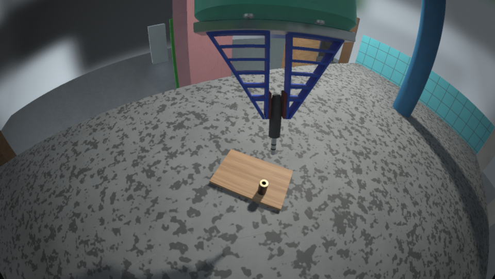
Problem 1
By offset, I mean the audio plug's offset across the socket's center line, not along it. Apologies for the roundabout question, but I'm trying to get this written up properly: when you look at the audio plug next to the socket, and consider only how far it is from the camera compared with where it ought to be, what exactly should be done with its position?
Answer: Move it farther from the camera
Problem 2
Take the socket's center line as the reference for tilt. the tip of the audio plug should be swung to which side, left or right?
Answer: left
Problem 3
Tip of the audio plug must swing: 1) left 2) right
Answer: 1
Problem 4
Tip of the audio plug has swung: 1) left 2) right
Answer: 2
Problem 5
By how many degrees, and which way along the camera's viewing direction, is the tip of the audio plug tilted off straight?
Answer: 14° toward the camera
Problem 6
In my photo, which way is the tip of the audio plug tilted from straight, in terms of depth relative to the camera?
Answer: Toward the camera
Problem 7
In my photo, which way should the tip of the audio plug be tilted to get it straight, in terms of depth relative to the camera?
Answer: Away from the camera
